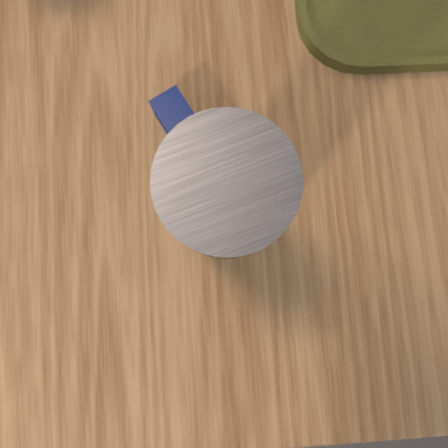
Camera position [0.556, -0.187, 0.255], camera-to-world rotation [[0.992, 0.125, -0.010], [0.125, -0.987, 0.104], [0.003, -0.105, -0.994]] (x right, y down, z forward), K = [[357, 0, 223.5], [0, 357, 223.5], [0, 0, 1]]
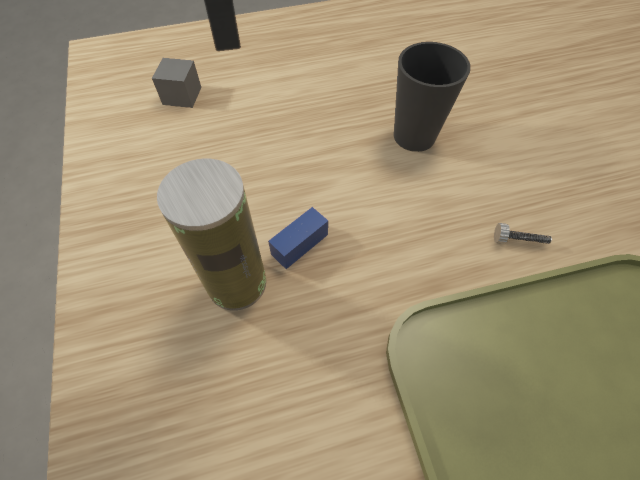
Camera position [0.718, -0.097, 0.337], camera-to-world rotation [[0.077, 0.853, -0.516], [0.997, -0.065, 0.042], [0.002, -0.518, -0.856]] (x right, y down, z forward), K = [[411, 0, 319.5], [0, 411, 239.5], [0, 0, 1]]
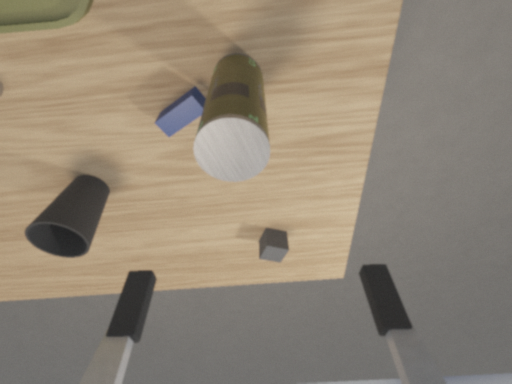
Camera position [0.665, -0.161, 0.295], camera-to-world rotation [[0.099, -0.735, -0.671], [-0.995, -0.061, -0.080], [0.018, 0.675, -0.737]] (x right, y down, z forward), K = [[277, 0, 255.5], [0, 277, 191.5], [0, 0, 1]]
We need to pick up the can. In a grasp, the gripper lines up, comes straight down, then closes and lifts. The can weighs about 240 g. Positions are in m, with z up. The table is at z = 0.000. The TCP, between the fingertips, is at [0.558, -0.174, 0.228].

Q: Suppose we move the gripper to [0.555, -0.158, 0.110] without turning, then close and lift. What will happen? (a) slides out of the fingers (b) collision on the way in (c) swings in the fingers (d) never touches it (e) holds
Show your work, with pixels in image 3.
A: Open fingertips: [173, 135] and [291, 132]
Their height above the table: 0.110 m
Way in: clear.
The fingers overlap it by 0.024 m from their tips.
Width at the pads: 0.052 m
Once gripped, the pads press on it head-on.
Weight: about 240 g
Center of mass: [235, 109], 0.001 m horizontally from the middle of where it's gripped
The pads can hold that.
Answer: e
